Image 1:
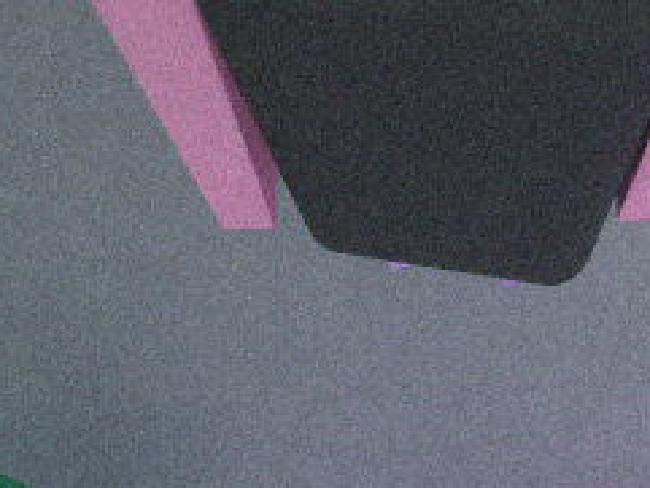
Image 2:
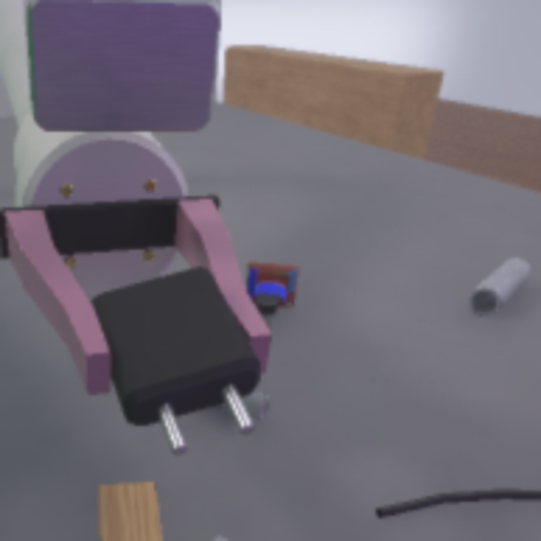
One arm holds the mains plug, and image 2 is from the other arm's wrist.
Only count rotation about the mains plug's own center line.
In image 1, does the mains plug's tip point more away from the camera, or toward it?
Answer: Away
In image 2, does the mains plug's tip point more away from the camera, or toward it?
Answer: Toward
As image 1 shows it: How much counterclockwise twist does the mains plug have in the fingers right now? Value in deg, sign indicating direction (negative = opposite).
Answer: -10.3
